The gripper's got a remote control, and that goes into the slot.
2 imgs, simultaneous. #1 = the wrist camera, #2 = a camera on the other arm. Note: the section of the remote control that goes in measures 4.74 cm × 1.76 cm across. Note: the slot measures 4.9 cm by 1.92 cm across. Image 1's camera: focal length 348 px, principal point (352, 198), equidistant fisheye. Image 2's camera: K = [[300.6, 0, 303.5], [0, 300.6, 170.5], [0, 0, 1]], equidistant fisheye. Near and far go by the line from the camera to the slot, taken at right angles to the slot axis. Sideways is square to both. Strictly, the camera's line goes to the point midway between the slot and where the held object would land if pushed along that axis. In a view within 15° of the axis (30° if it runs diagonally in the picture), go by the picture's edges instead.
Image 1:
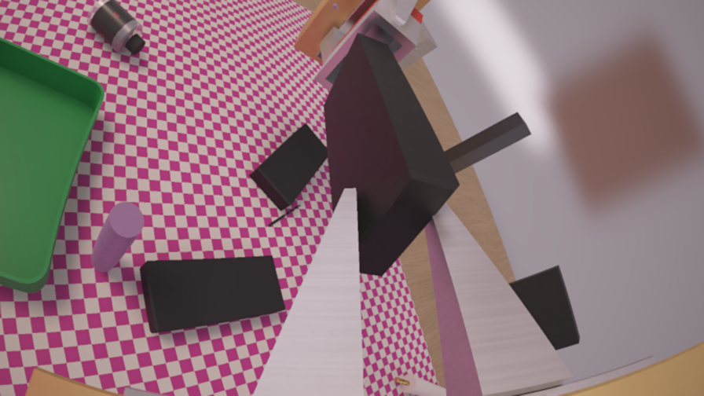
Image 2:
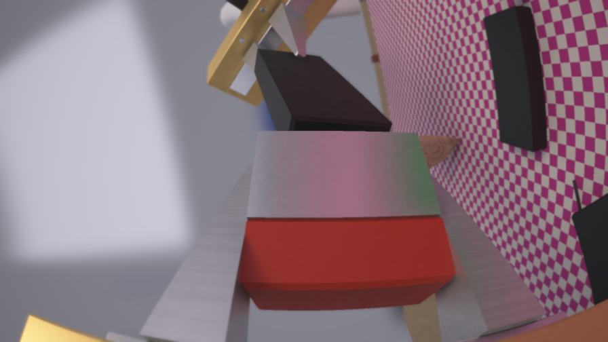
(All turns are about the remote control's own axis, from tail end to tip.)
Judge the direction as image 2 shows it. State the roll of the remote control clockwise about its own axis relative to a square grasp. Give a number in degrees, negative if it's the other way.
-24
